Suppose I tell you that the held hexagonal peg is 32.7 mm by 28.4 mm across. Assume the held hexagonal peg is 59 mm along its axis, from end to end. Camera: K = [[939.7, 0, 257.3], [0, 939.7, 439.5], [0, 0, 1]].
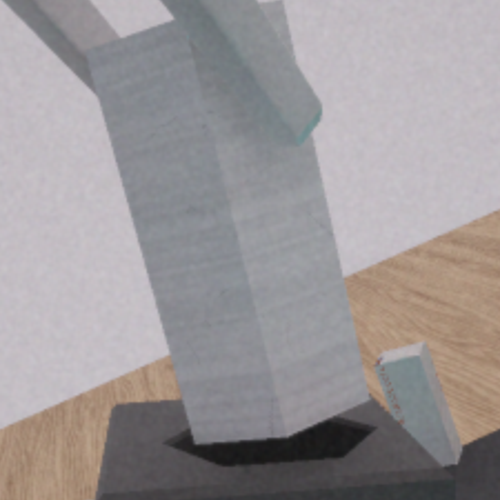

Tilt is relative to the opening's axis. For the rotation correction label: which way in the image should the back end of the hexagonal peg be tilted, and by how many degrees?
Right, 11°

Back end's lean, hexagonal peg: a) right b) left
b

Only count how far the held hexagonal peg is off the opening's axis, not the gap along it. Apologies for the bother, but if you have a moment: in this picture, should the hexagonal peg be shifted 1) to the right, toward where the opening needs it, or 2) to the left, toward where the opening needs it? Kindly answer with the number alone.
2

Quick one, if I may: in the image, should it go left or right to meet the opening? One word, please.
left

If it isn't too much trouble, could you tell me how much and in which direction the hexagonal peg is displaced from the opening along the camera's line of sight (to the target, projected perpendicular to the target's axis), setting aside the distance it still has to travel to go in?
2.6 mm away from the camera

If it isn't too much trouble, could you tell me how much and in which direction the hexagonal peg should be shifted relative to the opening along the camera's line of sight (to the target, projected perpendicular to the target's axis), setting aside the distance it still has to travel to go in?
2.6 mm toward the camera

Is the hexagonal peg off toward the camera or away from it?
away

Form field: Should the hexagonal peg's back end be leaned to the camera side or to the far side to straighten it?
The back end should be leaned 2° to the far side.

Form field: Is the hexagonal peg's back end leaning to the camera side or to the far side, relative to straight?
The back end leans 2° to the camera side.
